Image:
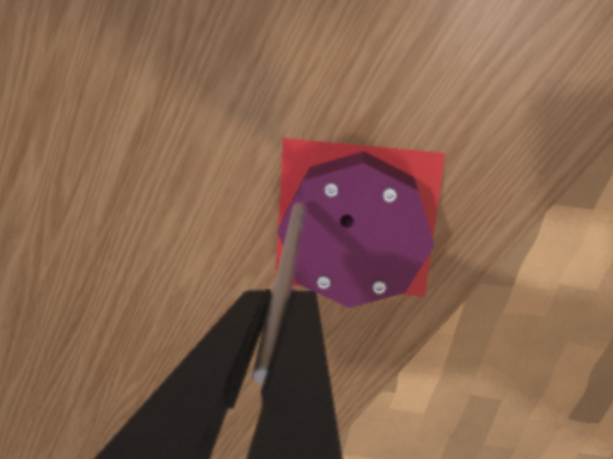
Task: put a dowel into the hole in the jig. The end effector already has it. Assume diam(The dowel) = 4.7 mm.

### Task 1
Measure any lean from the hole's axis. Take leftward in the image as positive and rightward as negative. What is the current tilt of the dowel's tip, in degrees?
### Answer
3°

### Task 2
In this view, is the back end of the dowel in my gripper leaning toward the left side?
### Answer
No

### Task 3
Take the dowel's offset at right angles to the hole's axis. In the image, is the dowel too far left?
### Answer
Yes

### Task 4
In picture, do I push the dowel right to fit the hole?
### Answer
Yes

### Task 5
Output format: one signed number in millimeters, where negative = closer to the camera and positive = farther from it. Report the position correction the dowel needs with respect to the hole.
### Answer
4.2

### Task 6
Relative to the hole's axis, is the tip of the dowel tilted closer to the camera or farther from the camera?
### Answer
Closer

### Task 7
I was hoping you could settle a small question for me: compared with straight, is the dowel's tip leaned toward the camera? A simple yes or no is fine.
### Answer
Yes

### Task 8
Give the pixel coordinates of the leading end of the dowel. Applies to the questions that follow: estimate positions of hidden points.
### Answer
[300, 208]

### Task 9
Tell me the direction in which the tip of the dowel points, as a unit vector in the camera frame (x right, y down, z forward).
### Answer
[-0.02, -0.37, 0.93]

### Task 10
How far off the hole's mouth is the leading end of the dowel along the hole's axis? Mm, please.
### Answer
7.0 mm

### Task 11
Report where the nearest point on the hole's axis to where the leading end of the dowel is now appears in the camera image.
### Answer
[345, 230]

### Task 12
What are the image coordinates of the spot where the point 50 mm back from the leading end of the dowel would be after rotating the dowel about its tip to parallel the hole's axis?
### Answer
[271, 288]

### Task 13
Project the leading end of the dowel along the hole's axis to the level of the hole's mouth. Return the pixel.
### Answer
[302, 200]
